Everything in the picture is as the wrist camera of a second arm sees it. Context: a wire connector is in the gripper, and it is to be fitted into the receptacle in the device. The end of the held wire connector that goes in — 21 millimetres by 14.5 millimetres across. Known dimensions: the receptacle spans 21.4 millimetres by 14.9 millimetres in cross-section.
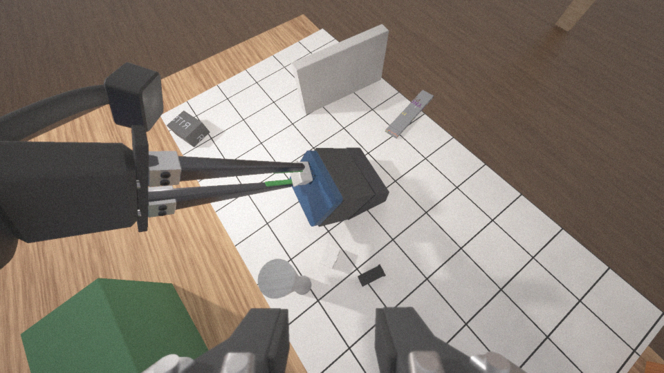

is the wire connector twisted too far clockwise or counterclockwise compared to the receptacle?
clockwise

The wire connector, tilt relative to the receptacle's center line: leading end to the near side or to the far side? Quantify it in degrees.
Far side, 3°

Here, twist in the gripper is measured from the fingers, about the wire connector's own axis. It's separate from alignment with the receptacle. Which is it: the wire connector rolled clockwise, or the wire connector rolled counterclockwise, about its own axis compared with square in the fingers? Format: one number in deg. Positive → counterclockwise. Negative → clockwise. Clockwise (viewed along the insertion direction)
-18
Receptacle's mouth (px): (309, 172)
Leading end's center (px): (306, 173)
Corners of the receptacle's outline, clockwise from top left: (307, 160), (316, 176), (310, 185), (301, 169)
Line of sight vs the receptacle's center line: 53°
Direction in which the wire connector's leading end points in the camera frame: [0.70, -0.08, 0.71]
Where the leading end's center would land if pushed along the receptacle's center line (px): (309, 173)
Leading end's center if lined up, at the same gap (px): (306, 173)
